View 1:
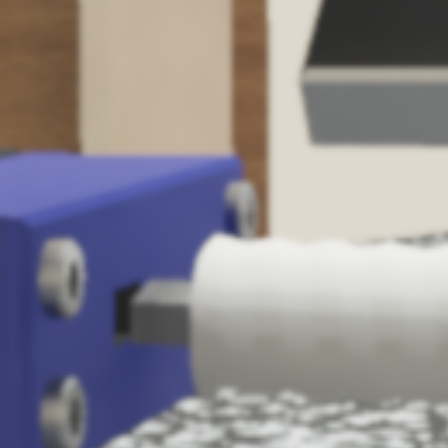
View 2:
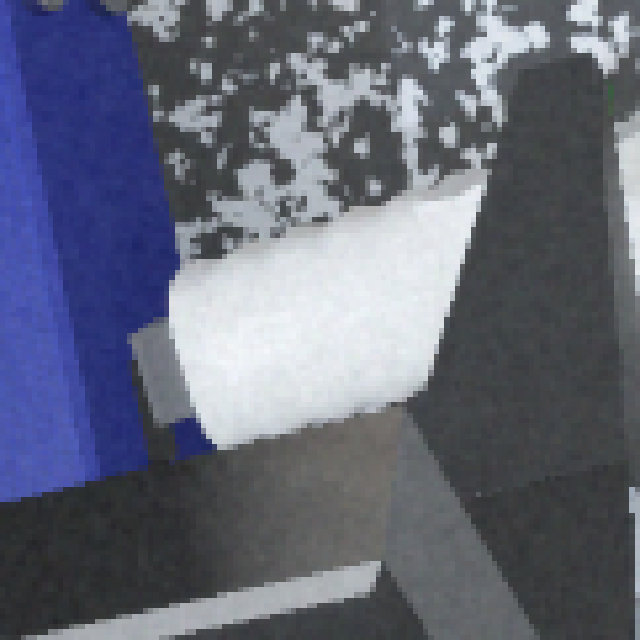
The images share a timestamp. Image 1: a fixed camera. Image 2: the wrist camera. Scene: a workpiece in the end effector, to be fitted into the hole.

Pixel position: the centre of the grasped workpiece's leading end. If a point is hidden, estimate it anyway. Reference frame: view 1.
(141, 311)

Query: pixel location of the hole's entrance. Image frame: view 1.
(128, 312)

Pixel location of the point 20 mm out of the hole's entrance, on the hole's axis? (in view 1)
(356, 318)

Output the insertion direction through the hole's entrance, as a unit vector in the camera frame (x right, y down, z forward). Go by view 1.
[-0.96, -0.01, 0.29]

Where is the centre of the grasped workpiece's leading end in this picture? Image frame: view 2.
(151, 374)

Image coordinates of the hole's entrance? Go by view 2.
(153, 409)

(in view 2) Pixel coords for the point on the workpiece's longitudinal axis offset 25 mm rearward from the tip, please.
(419, 288)

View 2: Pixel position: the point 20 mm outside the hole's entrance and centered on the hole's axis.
(368, 355)

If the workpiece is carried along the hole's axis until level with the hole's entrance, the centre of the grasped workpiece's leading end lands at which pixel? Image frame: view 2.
(148, 375)

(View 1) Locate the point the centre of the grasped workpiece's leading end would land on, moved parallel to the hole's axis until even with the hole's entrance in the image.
(137, 311)

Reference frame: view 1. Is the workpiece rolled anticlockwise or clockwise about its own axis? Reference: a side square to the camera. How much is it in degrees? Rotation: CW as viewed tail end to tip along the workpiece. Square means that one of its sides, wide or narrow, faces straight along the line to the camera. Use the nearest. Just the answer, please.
Anticlockwise, 15°

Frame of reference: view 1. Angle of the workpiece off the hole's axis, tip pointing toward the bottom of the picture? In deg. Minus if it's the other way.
-1

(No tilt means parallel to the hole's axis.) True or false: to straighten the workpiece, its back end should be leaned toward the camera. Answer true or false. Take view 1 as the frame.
true

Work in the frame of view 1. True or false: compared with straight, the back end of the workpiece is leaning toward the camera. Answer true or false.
false

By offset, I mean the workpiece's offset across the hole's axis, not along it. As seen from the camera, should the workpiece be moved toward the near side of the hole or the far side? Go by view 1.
near

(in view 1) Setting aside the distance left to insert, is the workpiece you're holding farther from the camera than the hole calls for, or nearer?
Farther

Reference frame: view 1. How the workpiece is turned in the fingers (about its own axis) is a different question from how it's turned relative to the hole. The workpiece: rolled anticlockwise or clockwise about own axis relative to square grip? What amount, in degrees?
Clockwise, 30°

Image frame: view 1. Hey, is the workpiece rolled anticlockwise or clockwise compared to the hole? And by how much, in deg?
Anticlockwise, 7°

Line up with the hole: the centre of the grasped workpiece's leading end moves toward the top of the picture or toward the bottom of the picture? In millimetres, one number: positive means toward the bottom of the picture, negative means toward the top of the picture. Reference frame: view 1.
0.1
